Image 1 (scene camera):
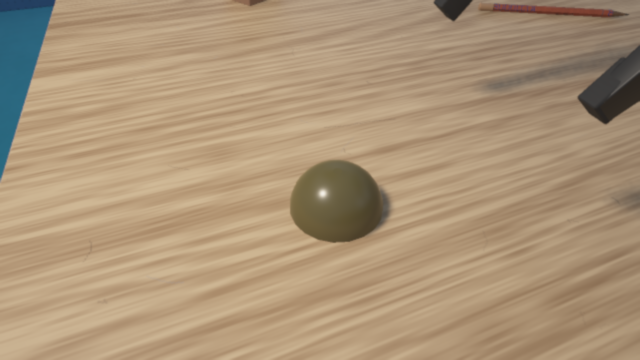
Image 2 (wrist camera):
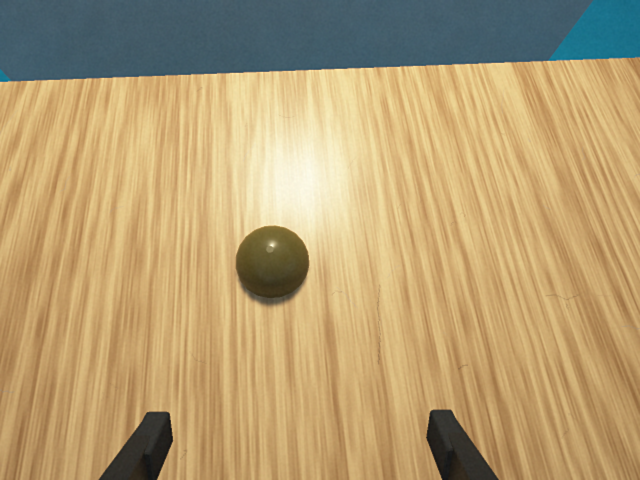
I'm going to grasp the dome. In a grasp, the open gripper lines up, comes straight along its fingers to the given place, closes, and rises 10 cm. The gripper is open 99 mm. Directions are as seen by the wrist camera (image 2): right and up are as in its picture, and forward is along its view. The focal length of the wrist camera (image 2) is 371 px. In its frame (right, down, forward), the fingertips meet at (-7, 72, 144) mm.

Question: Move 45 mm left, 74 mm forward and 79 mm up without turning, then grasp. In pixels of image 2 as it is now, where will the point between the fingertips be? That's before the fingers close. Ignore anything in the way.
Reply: (230, 228)

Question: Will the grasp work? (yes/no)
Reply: no

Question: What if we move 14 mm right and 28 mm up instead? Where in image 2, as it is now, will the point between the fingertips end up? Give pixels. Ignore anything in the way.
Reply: (336, 352)

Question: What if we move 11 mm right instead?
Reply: (329, 425)

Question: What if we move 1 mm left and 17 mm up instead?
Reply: (299, 381)

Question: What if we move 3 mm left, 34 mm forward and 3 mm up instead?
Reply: (298, 384)

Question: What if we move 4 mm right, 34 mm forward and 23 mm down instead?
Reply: (313, 437)

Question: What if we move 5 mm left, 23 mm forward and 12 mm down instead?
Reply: (293, 426)

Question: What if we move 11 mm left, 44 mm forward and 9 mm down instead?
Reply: (283, 400)
